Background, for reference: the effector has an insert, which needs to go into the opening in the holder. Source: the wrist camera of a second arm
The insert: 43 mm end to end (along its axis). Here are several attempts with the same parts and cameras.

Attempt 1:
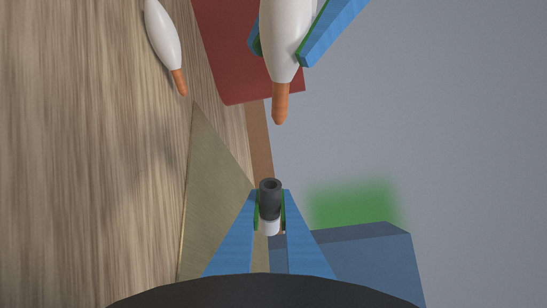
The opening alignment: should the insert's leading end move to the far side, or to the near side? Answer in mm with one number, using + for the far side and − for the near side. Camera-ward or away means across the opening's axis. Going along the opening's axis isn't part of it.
2
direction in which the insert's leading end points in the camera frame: [-0.05, 0.84, 0.54]

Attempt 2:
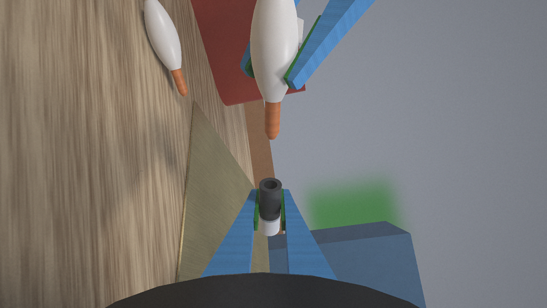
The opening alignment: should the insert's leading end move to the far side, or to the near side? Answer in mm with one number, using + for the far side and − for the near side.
0
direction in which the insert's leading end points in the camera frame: [-0.03, 0.84, 0.54]

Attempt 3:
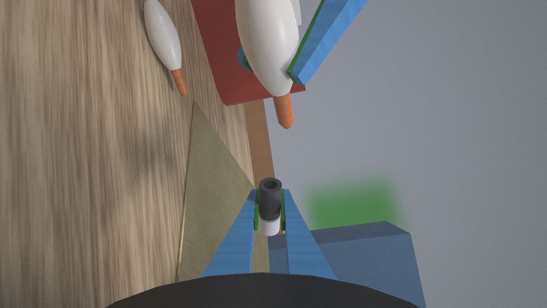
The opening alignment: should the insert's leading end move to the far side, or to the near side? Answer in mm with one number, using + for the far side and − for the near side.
4
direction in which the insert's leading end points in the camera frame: [0.18, 0.64, 0.75]

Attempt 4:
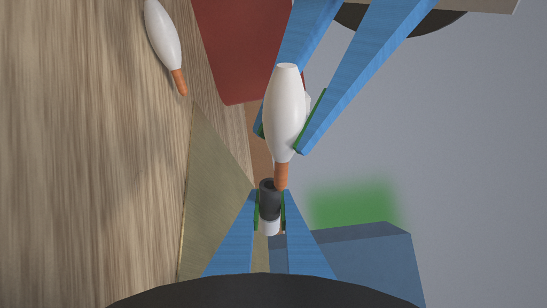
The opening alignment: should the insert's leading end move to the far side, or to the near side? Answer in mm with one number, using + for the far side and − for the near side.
3
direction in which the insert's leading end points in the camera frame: [-0.03, 0.84, 0.54]

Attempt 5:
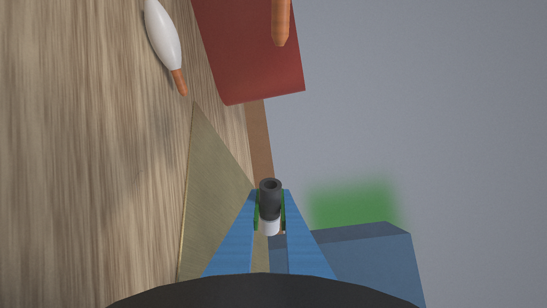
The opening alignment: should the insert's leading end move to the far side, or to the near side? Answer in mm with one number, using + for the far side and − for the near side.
-3
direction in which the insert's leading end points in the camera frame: [-0.02, 0.85, 0.52]
